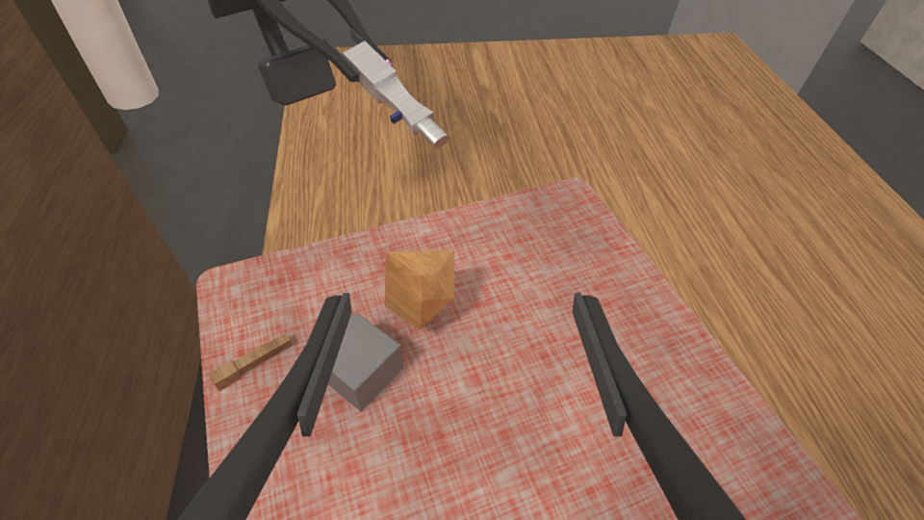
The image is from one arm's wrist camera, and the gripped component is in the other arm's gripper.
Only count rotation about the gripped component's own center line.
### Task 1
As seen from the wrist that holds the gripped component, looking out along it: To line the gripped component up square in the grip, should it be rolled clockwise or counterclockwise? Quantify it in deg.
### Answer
12° counterclockwise
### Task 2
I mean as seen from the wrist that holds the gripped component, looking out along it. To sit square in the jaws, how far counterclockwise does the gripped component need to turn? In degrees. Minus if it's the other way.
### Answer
+12
